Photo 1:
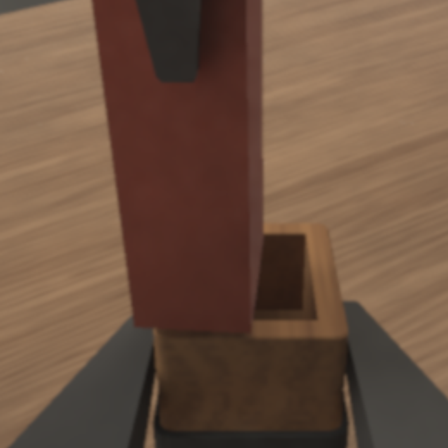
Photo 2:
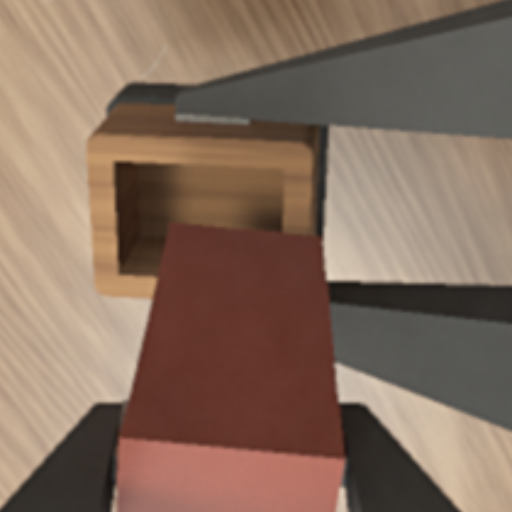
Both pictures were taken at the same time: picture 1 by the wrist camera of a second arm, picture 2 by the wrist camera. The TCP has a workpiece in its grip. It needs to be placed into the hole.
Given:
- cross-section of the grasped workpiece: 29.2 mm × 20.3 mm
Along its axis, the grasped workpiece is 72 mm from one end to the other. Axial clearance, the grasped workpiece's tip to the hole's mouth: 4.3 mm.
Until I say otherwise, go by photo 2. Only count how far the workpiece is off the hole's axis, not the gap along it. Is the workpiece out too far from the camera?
Yes
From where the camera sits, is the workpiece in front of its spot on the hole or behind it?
behind
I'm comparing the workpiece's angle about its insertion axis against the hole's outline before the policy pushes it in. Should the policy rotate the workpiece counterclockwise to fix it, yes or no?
Yes.
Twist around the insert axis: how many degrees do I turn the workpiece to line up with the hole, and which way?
5°, counterclockwise
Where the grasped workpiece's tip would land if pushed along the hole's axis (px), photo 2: (244, 267)
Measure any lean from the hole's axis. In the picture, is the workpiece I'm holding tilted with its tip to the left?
Yes
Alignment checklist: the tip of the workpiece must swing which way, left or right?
right
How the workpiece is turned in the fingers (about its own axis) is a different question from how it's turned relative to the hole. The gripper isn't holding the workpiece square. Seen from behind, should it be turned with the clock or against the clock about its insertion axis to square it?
It should be turned against the clock.
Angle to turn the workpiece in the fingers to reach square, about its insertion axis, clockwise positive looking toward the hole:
-5°
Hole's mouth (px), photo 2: (198, 224)
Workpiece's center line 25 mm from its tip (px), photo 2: (237, 339)
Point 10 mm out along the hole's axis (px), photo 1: (250, 228)
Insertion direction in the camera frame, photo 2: [0.14, -0.43, 0.89]
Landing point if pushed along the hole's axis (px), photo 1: (204, 297)
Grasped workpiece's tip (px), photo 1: (204, 278)
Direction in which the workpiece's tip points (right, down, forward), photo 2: [0.04, -0.45, 0.89]
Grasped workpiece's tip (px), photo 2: (241, 276)
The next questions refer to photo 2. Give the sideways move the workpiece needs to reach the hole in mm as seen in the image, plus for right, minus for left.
-11.5 mm
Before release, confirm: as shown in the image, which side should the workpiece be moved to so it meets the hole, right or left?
Left
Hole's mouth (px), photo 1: (250, 272)
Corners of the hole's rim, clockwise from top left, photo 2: (112, 160), (284, 169), (281, 285), (118, 275)
